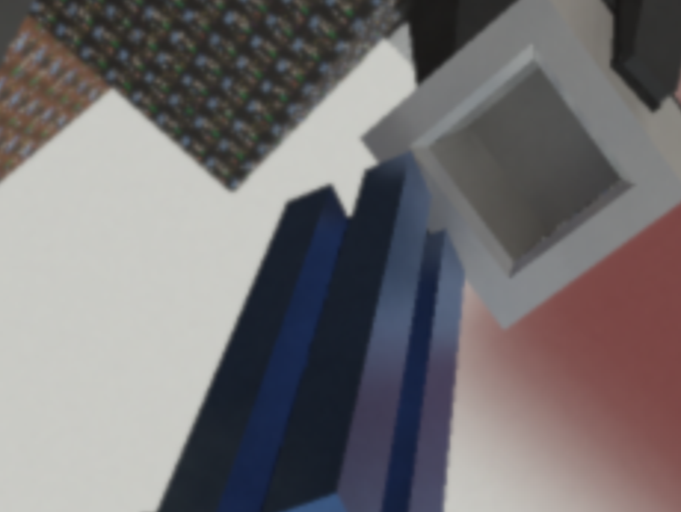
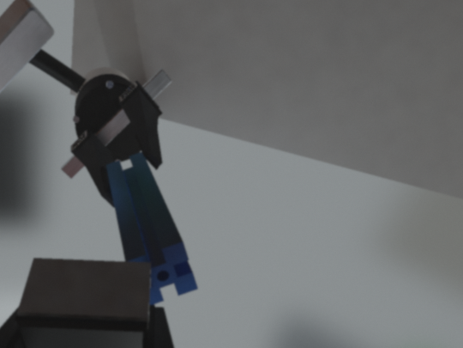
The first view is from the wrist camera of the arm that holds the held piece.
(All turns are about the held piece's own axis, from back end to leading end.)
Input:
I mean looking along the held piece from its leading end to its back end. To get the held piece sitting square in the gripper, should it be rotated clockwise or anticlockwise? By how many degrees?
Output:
Anticlockwise, 23.6°

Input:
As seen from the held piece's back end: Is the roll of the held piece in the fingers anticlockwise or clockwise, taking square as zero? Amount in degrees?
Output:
Anticlockwise, 23.6°

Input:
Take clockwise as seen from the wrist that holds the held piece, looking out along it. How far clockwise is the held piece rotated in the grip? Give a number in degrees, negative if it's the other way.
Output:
-23.6

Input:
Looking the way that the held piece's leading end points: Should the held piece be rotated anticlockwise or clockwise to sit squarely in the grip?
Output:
Clockwise
